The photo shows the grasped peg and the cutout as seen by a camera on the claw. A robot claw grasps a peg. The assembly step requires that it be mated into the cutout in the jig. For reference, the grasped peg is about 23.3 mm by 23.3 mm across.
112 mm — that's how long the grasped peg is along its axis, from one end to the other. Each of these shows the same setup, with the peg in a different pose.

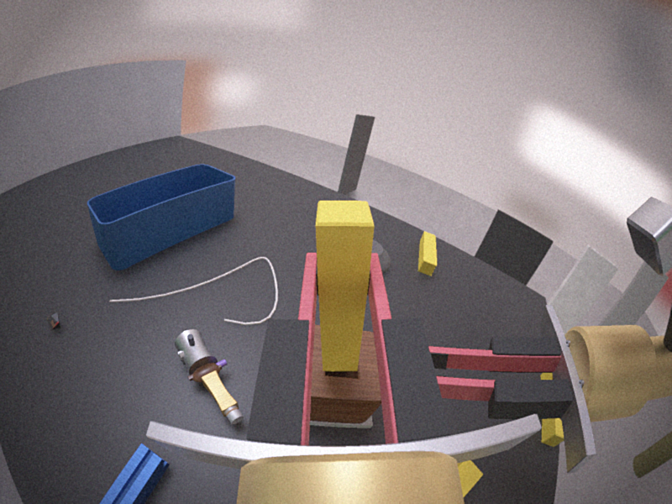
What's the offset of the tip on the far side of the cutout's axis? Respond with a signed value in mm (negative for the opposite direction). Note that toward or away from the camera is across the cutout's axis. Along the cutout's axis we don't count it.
-6

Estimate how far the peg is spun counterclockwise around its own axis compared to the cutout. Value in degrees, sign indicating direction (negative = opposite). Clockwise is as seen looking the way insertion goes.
0

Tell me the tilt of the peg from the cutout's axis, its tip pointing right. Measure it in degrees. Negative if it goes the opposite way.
11

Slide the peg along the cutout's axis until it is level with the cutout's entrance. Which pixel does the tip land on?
(336, 366)

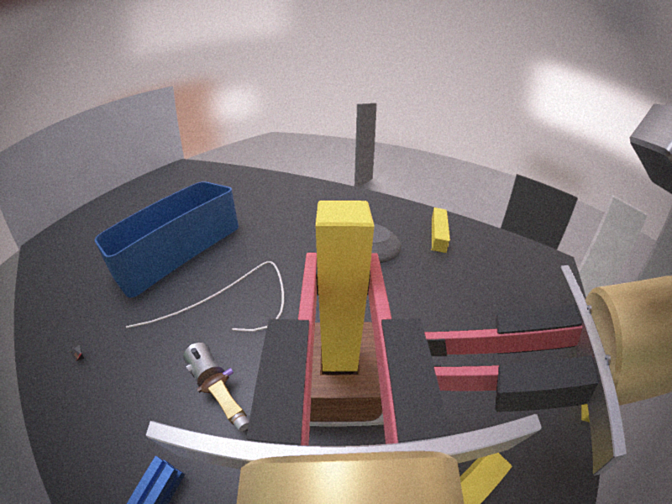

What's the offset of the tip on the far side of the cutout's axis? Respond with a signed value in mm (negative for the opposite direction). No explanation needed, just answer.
0

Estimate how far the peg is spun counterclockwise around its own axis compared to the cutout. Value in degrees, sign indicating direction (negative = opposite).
0

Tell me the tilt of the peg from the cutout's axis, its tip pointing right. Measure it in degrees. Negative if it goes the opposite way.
0

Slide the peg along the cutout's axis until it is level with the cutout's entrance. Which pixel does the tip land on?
(339, 359)

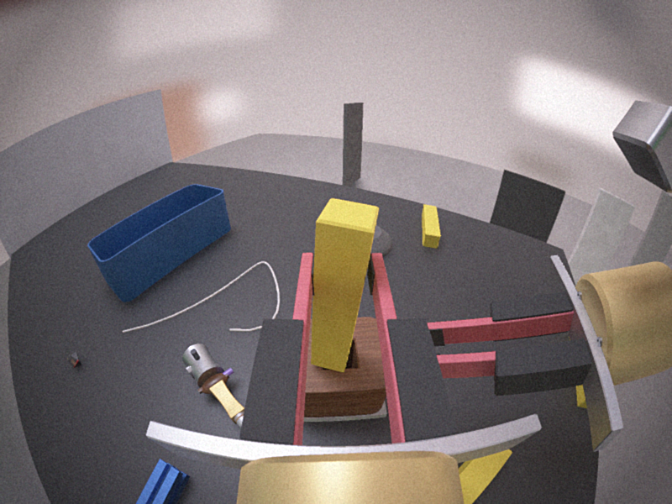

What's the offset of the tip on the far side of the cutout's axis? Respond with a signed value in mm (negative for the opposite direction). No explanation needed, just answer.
-4

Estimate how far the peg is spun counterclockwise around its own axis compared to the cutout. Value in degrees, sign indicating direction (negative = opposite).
-17

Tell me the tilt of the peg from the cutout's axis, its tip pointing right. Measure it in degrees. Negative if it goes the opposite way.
-4

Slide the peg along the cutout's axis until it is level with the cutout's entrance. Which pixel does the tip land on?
(331, 357)

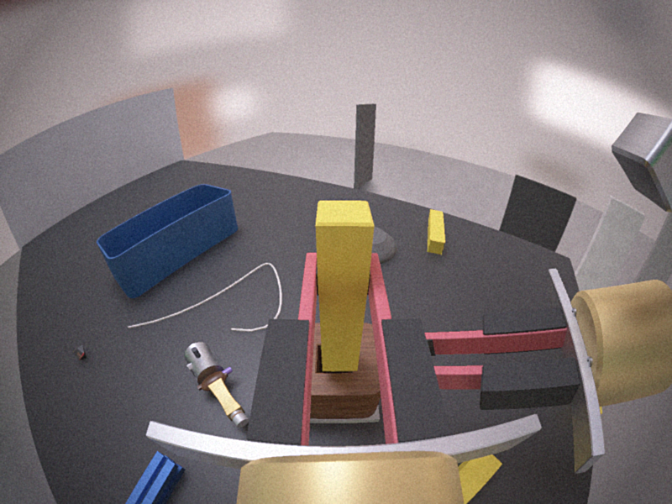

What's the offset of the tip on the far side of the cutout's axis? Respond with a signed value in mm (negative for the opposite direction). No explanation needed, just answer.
-5

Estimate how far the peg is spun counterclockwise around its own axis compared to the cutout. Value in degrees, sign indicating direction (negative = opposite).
0

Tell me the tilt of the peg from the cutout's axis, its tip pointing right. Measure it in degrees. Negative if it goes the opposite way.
0

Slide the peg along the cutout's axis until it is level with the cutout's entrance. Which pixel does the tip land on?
(339, 363)

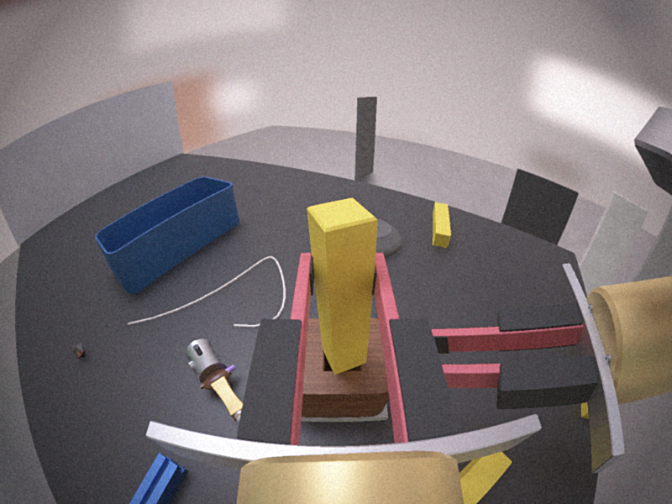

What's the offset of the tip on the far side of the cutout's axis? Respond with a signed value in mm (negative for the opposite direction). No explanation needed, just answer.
-2

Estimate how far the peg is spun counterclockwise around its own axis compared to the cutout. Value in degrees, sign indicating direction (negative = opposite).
22

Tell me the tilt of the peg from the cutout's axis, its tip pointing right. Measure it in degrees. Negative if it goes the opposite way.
2

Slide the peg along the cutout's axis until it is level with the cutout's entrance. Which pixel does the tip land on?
(343, 357)

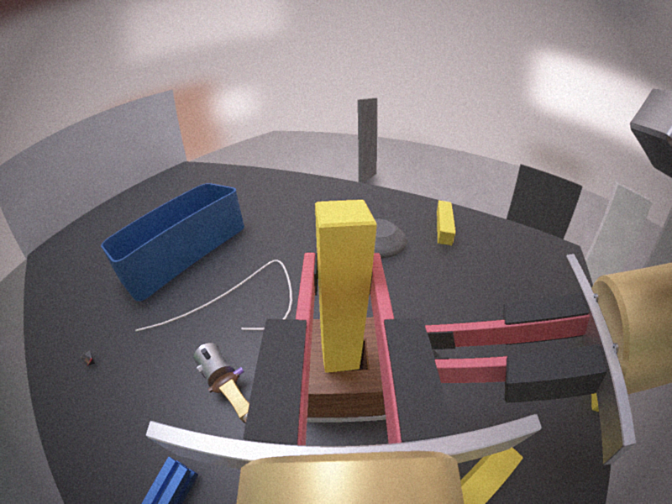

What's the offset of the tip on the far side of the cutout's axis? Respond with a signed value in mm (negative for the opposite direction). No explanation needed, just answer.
-3

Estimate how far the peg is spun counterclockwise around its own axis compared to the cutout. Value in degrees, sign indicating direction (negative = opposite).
7

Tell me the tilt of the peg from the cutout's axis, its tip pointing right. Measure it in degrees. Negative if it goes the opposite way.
-3

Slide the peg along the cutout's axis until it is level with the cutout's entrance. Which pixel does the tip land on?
(339, 358)
